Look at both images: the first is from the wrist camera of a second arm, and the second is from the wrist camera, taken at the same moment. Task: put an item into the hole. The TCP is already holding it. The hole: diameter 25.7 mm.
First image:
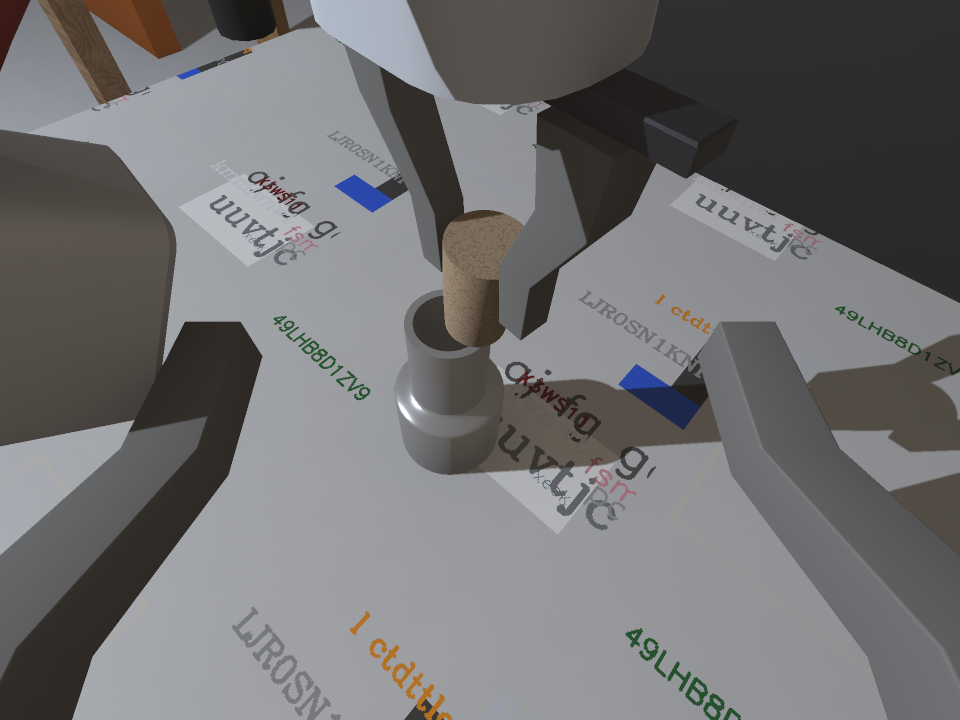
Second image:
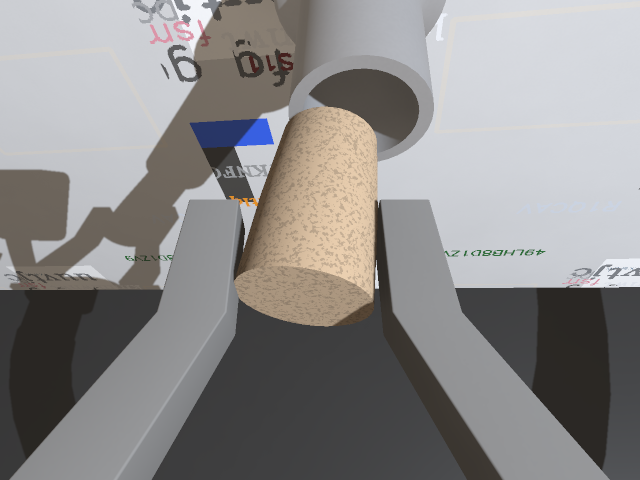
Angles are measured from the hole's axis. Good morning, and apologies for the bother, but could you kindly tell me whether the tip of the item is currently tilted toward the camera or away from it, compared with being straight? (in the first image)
Away

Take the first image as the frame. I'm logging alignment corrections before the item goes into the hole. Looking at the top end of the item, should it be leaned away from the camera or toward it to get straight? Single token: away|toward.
away

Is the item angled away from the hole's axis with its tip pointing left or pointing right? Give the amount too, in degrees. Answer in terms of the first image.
4 deg left

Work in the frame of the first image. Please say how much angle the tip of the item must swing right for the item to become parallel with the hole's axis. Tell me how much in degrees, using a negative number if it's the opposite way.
4
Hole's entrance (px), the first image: (448, 322)
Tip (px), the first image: (475, 320)
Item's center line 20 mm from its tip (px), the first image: (481, 286)
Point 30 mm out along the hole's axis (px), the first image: (447, 262)
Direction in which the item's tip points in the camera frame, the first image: [-0.10, 0.50, 0.86]
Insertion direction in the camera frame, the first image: [-0.04, 0.56, 0.83]
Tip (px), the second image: (329, 142)
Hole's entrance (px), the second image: (359, 116)
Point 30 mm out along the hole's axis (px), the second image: (360, 231)
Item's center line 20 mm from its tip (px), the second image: (317, 212)
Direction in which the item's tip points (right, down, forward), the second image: [0.15, -0.84, 0.51]
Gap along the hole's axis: 1.2 mm
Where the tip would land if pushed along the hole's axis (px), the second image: (329, 138)
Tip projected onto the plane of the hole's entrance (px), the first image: (475, 322)

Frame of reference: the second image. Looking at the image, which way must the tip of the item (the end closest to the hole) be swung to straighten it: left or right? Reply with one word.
left

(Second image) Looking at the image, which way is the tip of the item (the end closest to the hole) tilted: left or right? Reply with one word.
right

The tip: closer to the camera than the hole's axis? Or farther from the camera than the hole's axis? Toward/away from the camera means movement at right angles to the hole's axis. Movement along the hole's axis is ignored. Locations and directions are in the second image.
Farther

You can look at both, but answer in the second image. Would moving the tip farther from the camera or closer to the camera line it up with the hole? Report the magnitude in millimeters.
7.0 mm closer
